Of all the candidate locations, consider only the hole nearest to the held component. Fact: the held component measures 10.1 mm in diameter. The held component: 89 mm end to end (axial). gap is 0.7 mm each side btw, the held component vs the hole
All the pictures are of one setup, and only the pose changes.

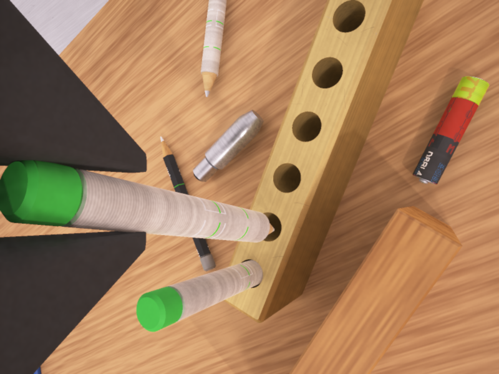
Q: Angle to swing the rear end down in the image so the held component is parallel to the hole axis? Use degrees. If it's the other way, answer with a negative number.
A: 8
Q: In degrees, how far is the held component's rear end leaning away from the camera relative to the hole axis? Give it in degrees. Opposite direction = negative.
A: 1
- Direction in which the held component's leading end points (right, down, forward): [0.50, 0.16, 0.85]

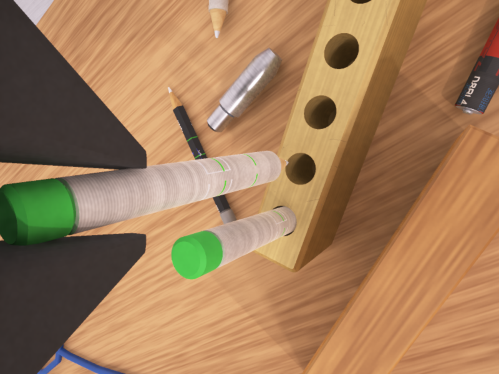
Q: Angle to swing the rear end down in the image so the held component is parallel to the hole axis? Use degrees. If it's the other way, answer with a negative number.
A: -5
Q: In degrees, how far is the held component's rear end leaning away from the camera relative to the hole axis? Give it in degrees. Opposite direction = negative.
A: 7
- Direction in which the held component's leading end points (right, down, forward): [0.57, -0.16, 0.80]

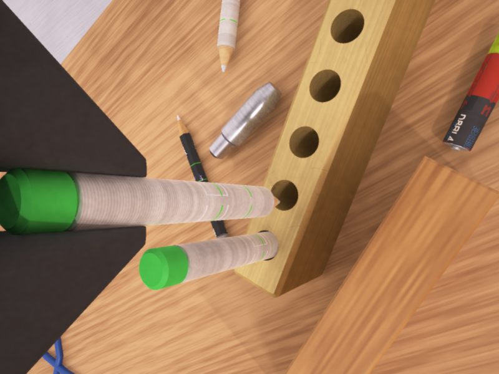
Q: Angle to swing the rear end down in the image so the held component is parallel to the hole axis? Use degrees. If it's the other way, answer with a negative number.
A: 0
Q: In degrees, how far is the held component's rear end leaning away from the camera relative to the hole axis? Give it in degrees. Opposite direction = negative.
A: 0
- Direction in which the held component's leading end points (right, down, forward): [0.53, 0.02, 0.85]

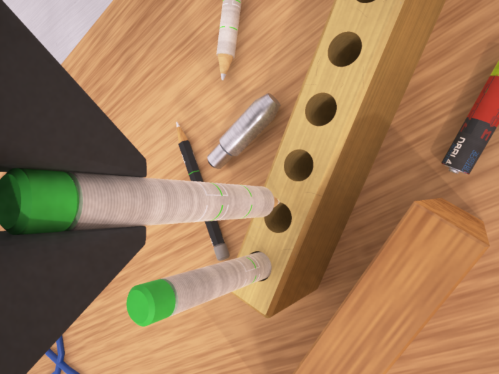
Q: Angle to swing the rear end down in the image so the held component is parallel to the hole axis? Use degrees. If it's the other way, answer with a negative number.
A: 1
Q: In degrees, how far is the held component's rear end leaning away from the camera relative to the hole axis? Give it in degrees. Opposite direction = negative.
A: -1
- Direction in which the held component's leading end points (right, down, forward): [0.53, 0.02, 0.85]
